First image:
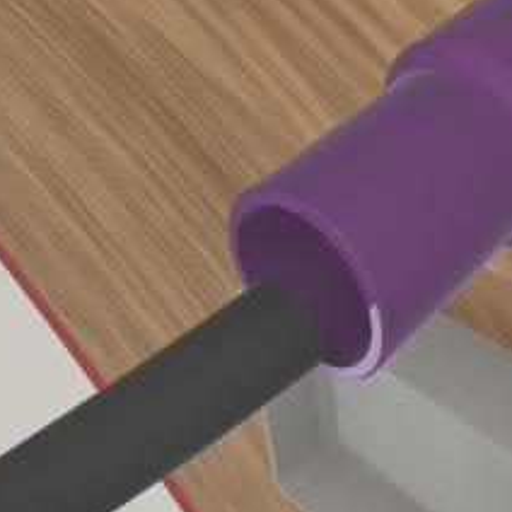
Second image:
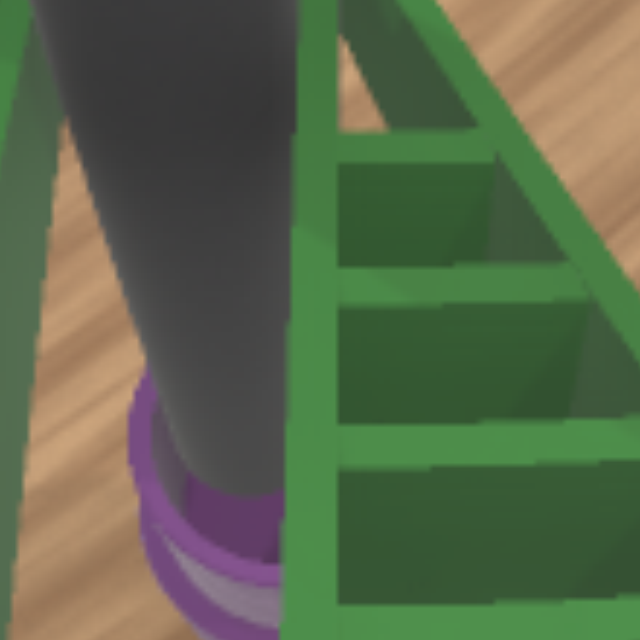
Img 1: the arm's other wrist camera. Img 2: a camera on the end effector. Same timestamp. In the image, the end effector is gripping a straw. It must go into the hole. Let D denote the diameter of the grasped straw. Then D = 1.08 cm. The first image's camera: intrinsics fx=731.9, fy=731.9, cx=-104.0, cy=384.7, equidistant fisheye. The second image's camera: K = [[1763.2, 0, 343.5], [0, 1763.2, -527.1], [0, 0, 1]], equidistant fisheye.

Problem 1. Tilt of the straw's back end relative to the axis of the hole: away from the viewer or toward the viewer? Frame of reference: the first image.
away
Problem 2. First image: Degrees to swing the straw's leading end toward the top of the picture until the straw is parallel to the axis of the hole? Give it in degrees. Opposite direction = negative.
2
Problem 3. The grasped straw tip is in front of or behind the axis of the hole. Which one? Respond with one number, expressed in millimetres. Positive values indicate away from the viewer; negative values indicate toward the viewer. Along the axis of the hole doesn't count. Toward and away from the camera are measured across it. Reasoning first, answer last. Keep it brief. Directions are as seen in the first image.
Leading end at (288, 322), hole at (300, 288)
Gap along the axis ≈ 2.7 mm
Pushed straight in, it lands at (306, 308)
Its miss has a component of 8.0 px away from the viewer
Scale that way ≈ 4.66 px/mm
Offset = 8.0 / 4.66 = 1.7 mm
Answer: 1.7
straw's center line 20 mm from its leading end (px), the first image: (137, 430)
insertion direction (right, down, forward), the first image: [0.83, -0.56, 0.00]
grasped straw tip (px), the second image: (250, 425)
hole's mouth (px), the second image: (289, 434)
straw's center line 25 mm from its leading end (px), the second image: (225, 306)
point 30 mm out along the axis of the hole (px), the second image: (276, 328)
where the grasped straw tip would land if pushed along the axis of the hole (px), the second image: (251, 433)
